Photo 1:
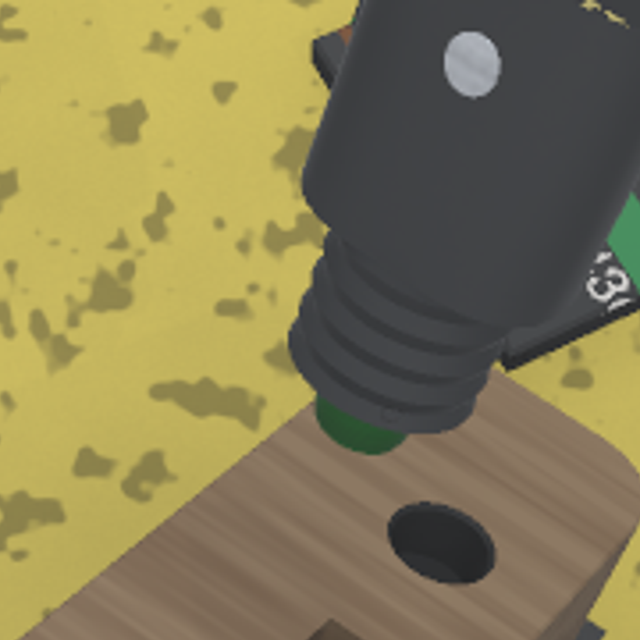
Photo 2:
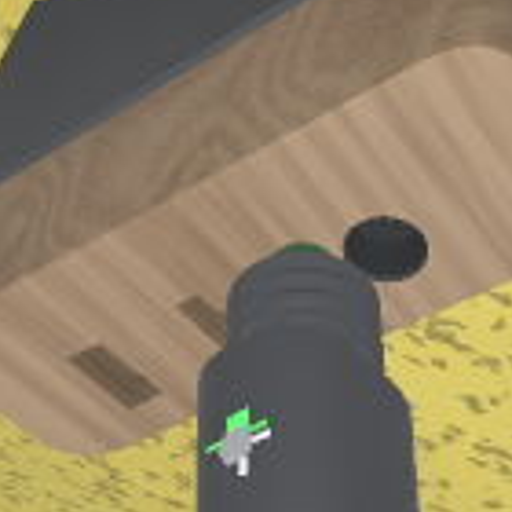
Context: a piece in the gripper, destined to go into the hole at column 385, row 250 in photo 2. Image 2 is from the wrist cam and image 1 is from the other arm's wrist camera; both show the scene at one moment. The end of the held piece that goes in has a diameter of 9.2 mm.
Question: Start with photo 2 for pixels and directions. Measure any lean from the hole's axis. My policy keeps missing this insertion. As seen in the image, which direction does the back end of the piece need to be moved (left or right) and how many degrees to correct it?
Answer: Left, 4.3 degrees
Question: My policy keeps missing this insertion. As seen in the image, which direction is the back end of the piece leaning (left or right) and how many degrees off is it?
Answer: Right, 4.3 degrees
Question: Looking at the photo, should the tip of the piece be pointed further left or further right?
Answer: It should be pointed further right.
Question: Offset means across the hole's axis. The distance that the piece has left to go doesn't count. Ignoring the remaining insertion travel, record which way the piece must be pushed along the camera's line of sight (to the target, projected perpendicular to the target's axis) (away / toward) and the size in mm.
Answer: Away, 6 mm
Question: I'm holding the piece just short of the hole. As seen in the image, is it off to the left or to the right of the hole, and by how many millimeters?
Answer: To the left, 10 mm
